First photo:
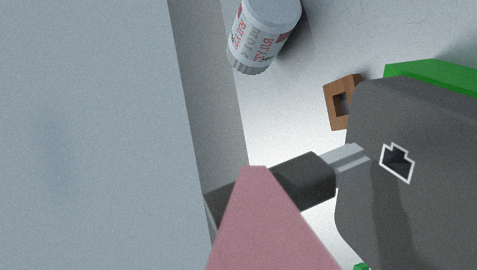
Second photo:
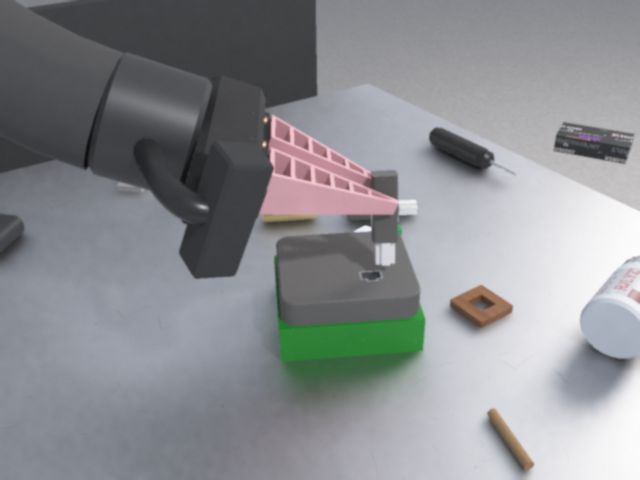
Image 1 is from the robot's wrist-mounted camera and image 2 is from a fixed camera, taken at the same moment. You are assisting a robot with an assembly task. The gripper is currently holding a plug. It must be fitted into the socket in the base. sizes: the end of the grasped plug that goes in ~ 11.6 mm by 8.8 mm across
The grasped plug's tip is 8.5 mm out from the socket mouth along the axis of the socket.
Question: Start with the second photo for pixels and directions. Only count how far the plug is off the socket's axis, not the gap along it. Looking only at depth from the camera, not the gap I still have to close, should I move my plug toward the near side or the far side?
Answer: Toward the near side.

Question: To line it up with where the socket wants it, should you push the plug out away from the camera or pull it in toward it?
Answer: Pull in

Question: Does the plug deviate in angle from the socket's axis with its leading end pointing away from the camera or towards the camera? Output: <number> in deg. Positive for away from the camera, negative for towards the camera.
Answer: -10.1

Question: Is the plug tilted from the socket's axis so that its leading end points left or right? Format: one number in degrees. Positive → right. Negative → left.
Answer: 2.3

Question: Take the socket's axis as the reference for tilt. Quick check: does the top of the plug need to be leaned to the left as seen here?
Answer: No.

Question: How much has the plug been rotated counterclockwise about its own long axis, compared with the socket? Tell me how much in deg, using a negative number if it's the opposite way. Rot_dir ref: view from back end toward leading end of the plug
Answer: -2.8
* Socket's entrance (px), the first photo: x=396, y=163
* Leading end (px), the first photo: x=359, y=157
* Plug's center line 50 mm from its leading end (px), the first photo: x=231, y=212
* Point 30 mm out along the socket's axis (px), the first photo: x=321, y=182
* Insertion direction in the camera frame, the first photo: [0.94, -0.17, 0.31]
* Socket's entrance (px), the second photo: x=371, y=275
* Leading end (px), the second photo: x=384, y=262
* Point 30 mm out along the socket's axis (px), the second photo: x=372, y=233
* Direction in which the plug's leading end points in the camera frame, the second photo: [0.04, 0.93, 0.37]
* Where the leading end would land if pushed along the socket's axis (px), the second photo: x=384, y=273
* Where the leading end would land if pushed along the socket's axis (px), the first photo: x=378, y=153
